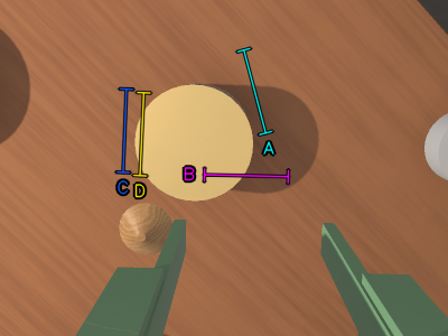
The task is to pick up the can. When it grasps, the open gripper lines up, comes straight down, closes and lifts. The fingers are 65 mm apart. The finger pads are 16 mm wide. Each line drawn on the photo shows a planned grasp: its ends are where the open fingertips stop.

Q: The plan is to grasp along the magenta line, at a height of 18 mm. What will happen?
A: A finger hits the can on the way in.
